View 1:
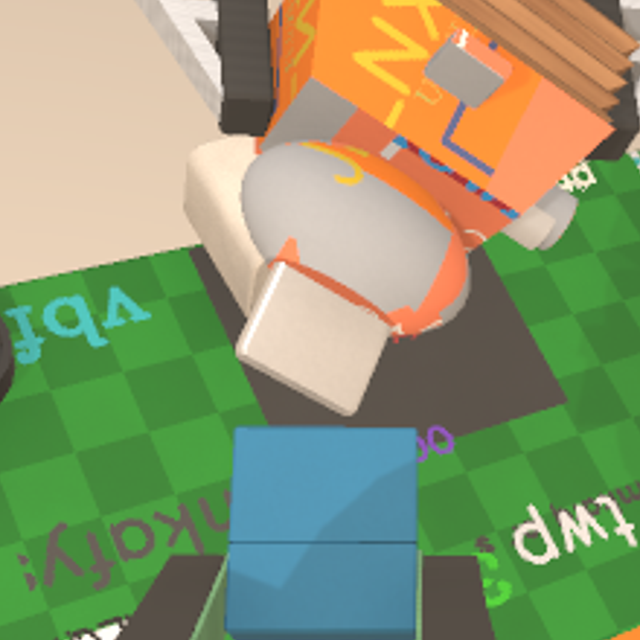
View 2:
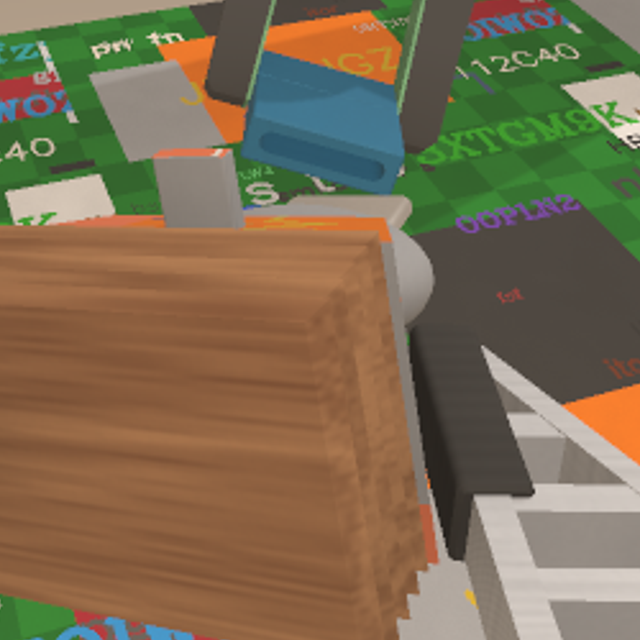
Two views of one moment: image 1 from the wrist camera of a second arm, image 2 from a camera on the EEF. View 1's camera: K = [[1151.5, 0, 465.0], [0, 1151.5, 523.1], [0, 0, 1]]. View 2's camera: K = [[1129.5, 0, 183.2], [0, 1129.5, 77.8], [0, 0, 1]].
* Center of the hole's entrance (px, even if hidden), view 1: (328, 436)
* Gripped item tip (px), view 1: (294, 385)
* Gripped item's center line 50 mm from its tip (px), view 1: (437, 63)
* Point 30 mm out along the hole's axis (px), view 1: (334, 210)
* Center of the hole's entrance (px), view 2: (322, 156)
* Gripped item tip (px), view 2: (351, 204)
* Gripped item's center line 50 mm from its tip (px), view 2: (178, 414)
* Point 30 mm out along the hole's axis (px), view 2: (323, 280)
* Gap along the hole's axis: 7.2 mm
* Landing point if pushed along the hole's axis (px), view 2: (349, 177)
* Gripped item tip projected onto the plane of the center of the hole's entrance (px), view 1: (292, 441)
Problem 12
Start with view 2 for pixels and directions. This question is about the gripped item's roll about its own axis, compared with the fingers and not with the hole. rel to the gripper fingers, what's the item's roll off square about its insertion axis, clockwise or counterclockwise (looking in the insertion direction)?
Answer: counterclockwise
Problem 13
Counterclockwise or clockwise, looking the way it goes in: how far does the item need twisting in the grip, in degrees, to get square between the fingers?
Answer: clockwise, 11.7 degrees
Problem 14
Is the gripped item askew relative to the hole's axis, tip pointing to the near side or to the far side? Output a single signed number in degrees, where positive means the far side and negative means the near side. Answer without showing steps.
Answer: 5.7
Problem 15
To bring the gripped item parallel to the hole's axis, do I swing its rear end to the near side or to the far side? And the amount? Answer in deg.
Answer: Far side, 5.7°
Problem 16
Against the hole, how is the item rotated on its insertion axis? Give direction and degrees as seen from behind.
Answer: Anticlockwise 26.6°
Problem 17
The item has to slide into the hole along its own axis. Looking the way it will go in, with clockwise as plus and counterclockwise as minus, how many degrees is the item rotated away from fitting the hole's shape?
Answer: -26.6°
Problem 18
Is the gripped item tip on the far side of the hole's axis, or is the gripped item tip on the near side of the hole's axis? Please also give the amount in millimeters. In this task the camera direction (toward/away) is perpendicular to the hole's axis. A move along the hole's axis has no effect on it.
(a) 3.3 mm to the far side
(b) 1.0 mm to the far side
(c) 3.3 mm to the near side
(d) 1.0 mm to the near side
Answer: a
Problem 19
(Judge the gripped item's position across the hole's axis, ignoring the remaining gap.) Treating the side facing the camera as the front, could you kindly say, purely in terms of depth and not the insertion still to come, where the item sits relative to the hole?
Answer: Behind it
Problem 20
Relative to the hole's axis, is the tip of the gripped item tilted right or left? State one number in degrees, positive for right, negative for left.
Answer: 19.5
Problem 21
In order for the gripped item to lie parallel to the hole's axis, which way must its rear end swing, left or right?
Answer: Right
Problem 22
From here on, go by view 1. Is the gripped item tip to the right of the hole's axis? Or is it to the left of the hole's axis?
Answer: Left
